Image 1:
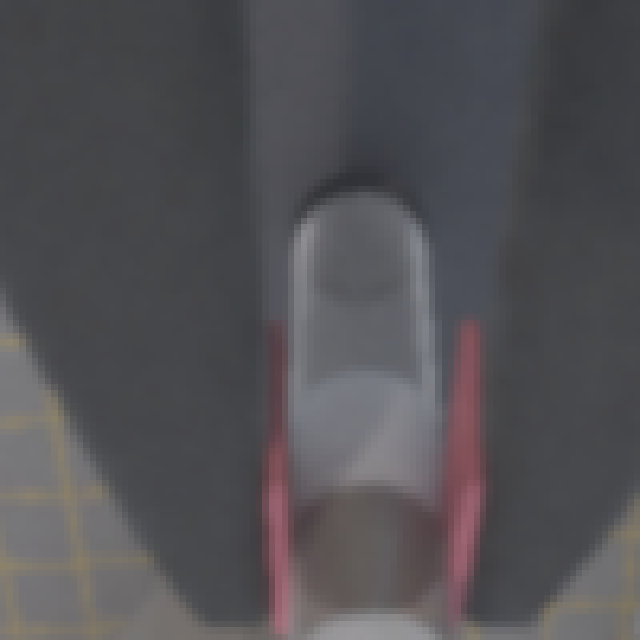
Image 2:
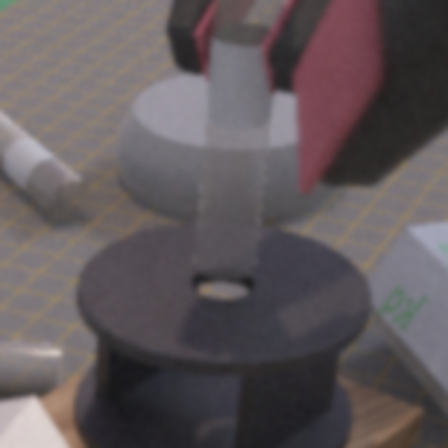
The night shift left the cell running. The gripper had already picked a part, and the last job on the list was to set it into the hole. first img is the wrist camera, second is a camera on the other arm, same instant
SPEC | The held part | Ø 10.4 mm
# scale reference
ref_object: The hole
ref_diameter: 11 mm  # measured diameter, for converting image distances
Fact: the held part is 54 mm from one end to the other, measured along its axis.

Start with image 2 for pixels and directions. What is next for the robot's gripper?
It's lined up and straight, so slide it straight in.
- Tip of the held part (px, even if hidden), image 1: (359, 252)
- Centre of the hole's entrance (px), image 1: (359, 239)
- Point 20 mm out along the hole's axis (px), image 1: (363, 369)
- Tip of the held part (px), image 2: (224, 267)
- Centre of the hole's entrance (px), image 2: (222, 282)
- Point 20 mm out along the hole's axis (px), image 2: (232, 175)
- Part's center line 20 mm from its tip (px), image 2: (234, 158)
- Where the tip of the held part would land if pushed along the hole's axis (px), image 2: (223, 282)
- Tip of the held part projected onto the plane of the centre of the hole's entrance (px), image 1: (359, 235)
